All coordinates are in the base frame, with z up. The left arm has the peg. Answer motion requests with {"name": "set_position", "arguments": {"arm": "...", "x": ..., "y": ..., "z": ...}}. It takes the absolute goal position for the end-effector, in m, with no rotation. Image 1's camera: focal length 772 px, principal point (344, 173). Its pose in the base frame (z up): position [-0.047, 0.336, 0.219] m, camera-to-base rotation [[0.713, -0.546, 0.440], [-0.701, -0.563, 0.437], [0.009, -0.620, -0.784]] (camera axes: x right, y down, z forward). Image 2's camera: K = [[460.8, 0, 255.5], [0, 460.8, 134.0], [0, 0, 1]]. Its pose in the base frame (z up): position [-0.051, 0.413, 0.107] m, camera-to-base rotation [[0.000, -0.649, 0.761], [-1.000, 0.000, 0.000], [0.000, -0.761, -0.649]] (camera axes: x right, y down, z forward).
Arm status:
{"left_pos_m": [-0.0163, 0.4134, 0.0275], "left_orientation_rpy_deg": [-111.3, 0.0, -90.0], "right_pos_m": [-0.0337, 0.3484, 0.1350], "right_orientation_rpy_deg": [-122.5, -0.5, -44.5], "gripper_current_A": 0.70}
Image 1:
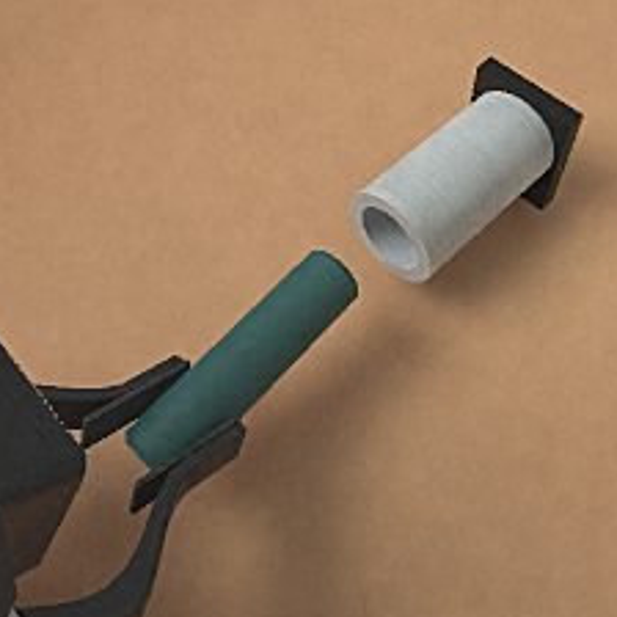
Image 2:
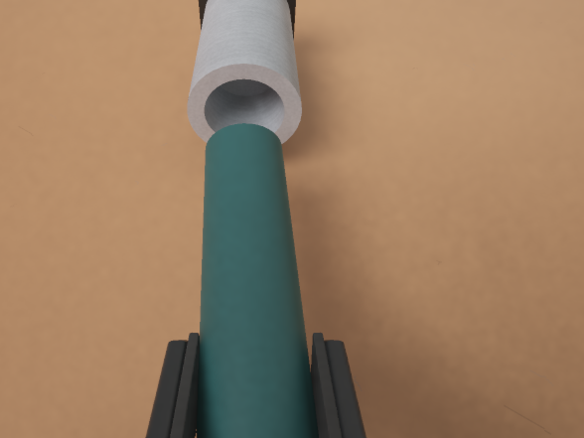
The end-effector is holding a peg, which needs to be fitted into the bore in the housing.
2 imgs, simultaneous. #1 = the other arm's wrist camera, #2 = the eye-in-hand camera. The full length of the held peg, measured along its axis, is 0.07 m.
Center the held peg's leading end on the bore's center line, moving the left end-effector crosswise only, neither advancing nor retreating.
{"name": "set_position", "arguments": {"arm": "left", "x": -0.0163, "y": 0.4137, "z": 0.0205}}
